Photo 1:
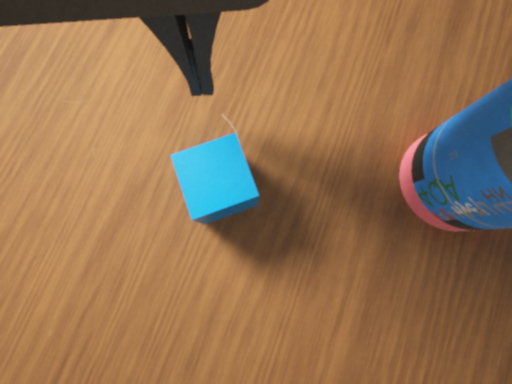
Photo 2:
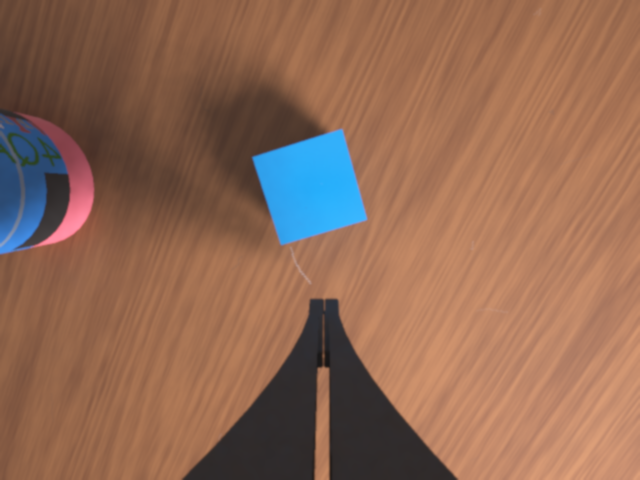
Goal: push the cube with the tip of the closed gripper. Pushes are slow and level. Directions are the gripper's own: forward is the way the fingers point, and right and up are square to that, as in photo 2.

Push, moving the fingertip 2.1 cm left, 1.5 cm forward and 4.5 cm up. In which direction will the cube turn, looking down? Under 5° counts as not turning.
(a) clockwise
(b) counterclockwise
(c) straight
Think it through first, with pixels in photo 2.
The push goes from [324, 305] to [273, 196].
In photo 2, it goes mostly up.
The center of mass is at [312, 188].
The push's line passes left of the center of mass.
Pushing up, left of the center of mass, turns it clockwise.
Answer: a
